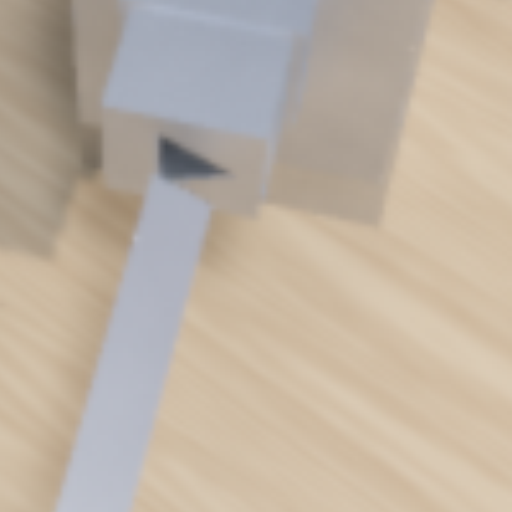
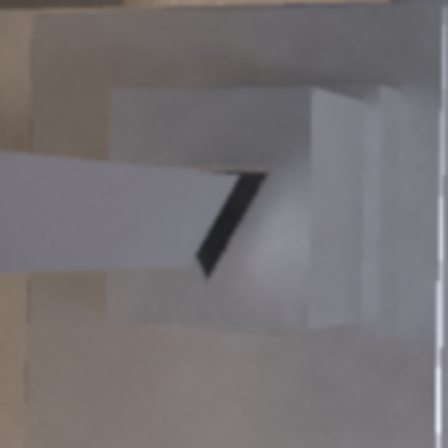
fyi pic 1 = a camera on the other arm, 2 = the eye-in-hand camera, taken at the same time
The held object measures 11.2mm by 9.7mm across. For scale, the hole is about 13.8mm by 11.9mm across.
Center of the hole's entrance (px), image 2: [207, 207]
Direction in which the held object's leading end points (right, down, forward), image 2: [0.26, 0.01, 0.97]
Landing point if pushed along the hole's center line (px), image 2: [213, 207]
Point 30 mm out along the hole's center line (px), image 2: [80, 200]
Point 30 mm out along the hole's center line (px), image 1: [136, 328]
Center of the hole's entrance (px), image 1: [182, 164]
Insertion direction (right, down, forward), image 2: [0.26, 0.01, 0.96]
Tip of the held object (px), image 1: [172, 194]
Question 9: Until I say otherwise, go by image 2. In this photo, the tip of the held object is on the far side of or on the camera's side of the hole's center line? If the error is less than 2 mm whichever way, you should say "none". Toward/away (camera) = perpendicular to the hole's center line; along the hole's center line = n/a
none
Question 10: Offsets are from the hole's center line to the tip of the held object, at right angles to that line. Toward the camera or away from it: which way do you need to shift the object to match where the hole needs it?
Away
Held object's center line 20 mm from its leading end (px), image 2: [106, 201]
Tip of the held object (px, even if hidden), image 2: [190, 205]
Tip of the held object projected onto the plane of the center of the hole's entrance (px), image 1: [182, 162]
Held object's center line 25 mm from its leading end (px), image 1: [134, 332]
